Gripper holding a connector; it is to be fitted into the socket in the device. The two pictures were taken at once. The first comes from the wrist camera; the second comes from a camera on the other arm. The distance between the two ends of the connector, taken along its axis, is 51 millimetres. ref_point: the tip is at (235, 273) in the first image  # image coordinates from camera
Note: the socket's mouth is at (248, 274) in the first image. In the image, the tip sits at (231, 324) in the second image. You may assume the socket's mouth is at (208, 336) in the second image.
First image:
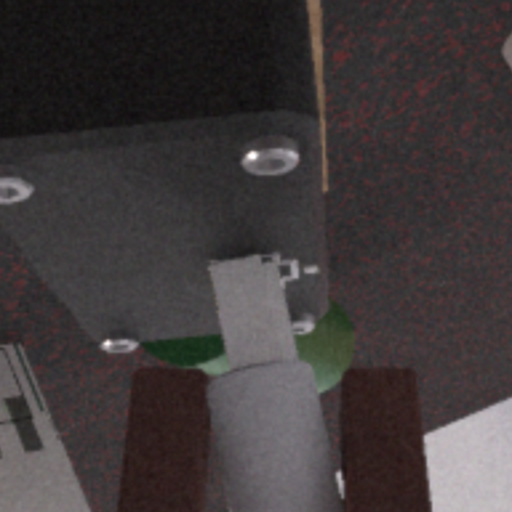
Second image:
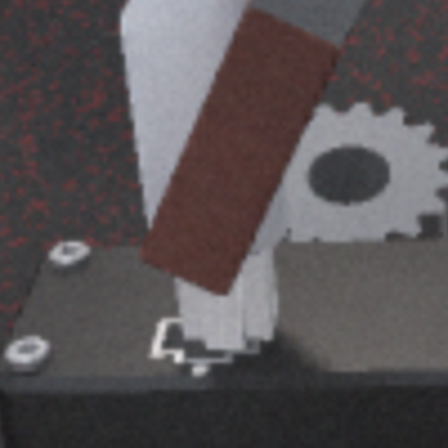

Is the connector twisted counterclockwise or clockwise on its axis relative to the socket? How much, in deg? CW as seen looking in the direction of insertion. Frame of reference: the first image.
clockwise, 3°
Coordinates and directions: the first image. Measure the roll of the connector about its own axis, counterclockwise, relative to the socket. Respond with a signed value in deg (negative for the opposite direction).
-3
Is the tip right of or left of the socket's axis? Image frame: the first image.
left
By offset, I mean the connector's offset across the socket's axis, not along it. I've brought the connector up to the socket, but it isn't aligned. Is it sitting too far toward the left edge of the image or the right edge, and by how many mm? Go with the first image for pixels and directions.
The left edge, 1.7 mm
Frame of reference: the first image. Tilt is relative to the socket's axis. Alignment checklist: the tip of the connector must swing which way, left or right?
right
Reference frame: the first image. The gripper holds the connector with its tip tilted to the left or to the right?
The tip is tilted to the left.
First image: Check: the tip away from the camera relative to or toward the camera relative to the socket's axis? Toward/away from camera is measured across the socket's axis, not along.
toward
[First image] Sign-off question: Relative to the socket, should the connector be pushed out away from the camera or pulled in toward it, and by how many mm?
Out away from the camera, 2.9 mm
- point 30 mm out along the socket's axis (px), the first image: (267, 493)
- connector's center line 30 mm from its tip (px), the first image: (282, 492)
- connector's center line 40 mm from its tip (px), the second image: (200, 52)
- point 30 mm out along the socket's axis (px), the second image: (185, 125)
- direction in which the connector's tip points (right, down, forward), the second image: [0.02, 0.84, 0.55]
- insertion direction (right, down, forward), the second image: [0.02, 0.89, 0.45]
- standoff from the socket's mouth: 0.8 mm
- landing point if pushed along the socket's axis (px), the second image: (232, 330)
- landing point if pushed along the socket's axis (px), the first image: (235, 268)
